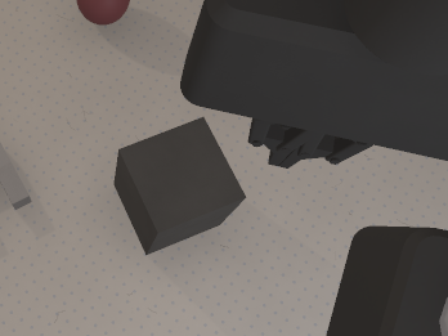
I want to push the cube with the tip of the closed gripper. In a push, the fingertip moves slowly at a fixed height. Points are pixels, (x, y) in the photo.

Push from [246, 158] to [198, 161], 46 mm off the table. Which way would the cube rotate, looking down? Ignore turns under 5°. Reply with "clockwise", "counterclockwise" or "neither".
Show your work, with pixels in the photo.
In the photo, it goes mostly left.
The center of mass is at [173, 190]. Projected to the push's height, it's at [176, 183].
The push's line passes above the center of mass.
Pushing left, above the center of mass, turns it counterclockwise.
Answer: counterclockwise
